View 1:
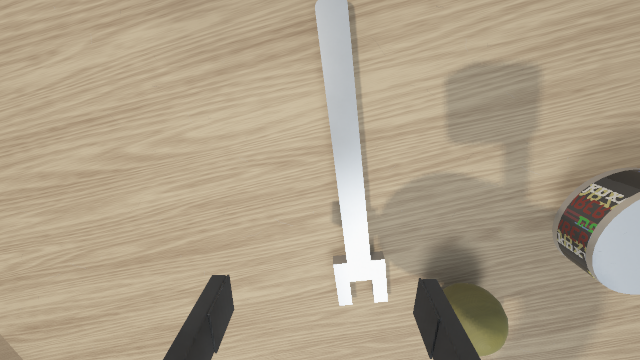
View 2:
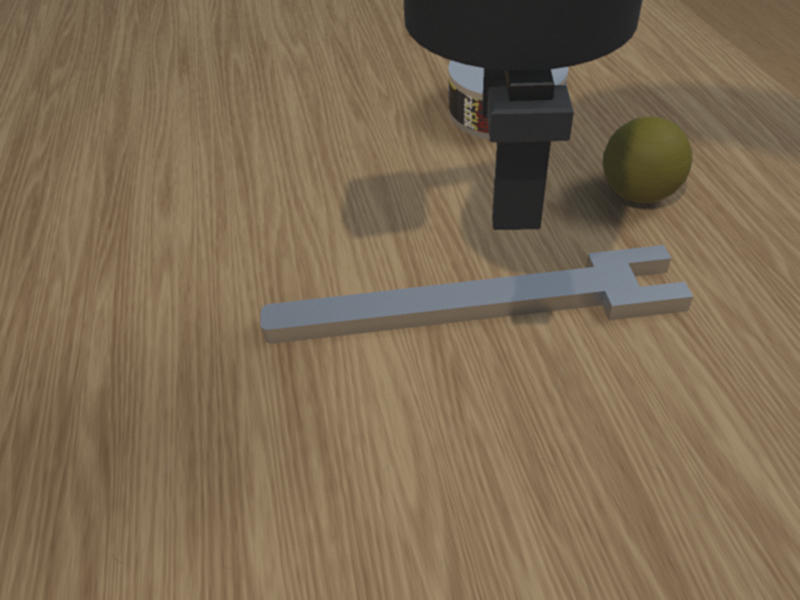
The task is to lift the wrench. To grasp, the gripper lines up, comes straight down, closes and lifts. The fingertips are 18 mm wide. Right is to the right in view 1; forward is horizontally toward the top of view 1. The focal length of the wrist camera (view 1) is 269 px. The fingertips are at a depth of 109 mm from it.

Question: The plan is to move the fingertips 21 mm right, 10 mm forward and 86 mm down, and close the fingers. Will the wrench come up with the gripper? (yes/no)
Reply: no

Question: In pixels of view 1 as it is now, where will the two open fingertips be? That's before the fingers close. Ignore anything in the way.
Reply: (301, 189) and (409, 190)

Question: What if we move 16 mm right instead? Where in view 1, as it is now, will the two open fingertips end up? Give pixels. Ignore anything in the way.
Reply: (270, 292) and (454, 296)

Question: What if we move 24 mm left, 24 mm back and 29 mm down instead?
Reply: (210, 286) and (347, 289)
